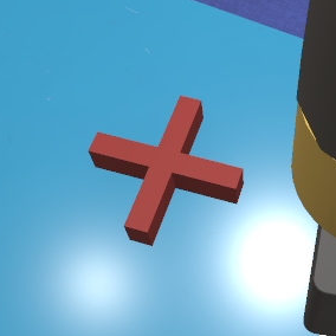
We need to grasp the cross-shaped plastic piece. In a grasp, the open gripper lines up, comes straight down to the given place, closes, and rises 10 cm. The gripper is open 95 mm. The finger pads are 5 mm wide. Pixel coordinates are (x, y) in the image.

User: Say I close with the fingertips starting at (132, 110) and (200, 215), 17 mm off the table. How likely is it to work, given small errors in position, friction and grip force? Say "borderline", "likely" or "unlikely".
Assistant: likely
